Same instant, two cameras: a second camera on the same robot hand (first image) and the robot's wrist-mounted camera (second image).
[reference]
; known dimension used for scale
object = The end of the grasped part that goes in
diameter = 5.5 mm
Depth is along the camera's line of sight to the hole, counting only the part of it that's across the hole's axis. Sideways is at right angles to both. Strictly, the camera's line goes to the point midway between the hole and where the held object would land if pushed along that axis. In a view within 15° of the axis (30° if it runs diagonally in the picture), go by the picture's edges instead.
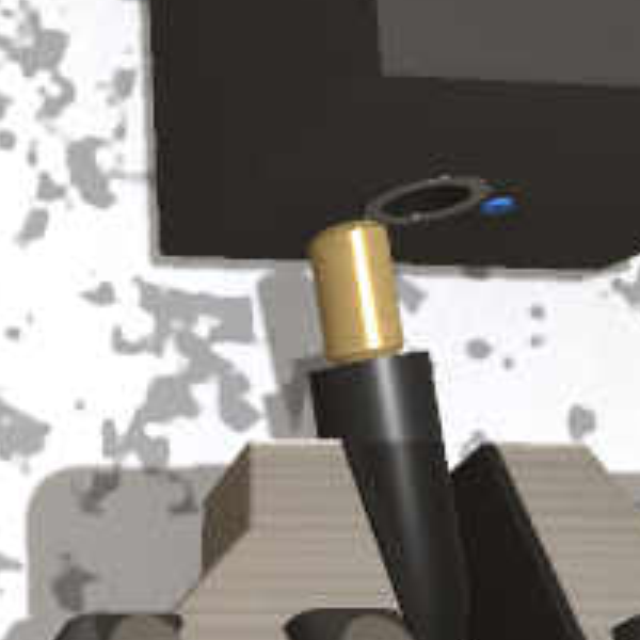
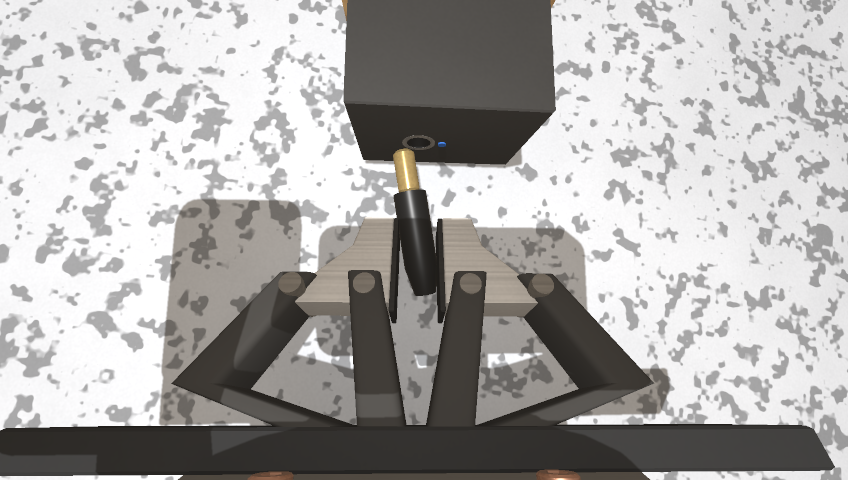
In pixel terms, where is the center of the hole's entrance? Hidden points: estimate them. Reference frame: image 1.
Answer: [425, 201]
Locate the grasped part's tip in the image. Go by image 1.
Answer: [344, 227]
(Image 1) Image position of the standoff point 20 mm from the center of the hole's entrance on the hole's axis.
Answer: [445, 458]
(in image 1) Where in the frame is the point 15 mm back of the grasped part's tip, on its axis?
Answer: [374, 411]
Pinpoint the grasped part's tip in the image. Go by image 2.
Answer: [403, 151]
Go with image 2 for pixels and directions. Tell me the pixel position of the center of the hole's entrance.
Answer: [418, 142]
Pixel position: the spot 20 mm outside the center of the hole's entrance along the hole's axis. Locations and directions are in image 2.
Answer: [417, 223]
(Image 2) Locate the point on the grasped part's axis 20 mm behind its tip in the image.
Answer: [415, 227]
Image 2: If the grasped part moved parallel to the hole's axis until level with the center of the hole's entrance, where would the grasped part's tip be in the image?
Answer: [403, 149]
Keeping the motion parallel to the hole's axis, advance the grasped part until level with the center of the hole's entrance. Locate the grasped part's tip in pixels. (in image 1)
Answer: [344, 221]
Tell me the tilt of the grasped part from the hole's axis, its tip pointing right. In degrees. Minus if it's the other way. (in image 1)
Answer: -4
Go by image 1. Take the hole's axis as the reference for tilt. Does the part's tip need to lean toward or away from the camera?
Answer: It needs to lean away from the camera.
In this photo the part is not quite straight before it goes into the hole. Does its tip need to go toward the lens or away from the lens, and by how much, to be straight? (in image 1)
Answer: Away from the lens, 10°
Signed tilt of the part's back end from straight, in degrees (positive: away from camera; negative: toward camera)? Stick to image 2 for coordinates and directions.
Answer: +6°
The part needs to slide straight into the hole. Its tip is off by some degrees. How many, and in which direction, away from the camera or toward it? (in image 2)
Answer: 6 degrees, toward the camera.
